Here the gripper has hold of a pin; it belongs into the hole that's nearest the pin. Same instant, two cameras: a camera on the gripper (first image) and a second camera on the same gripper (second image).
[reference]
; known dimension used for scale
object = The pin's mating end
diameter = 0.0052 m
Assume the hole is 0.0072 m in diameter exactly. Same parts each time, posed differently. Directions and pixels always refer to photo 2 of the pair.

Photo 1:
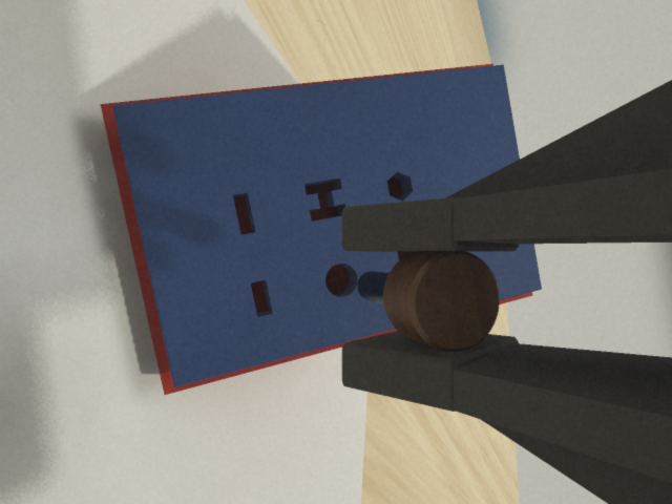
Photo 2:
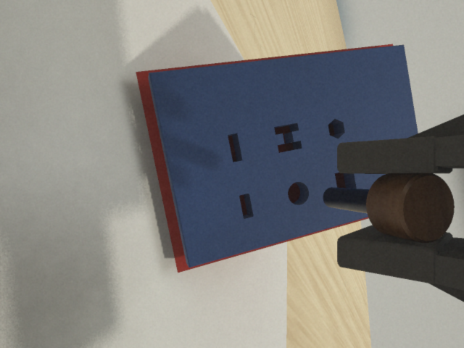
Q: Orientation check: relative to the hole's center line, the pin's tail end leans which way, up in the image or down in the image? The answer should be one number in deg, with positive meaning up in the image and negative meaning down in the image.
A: 0
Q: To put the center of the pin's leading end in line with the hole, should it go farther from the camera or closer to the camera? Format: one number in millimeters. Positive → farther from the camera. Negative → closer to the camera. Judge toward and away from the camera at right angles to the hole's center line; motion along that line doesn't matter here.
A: 0.0
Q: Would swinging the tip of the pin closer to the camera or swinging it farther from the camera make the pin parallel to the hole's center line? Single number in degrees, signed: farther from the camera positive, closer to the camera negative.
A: 0
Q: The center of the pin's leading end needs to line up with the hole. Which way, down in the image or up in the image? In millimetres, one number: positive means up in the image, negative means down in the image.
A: 0.1
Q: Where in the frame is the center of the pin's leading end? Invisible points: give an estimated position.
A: (331, 197)
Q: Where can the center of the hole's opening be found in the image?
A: (298, 193)
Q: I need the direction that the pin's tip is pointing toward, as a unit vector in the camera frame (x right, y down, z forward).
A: [-0.28, 0.00, 0.96]

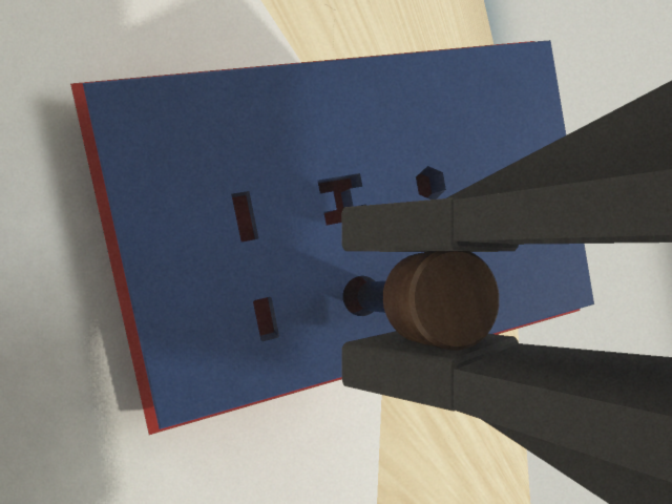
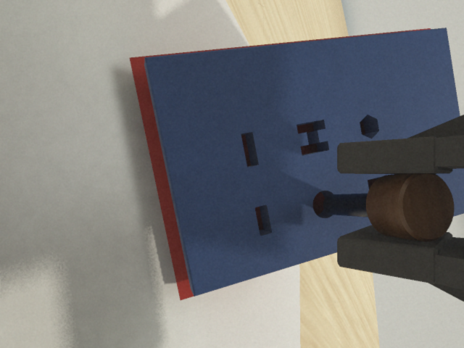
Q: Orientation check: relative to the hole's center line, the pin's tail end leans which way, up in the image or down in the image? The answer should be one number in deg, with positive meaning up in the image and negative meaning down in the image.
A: 4
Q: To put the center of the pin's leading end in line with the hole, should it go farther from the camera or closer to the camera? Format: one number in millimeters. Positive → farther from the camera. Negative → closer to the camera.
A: -1.4
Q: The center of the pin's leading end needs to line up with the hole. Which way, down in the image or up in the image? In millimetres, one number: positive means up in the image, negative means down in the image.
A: -0.2
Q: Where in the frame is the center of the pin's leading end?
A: (332, 204)
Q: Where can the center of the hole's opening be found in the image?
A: (325, 204)
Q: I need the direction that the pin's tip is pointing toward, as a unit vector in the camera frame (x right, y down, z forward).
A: [-0.28, 0.07, 0.96]
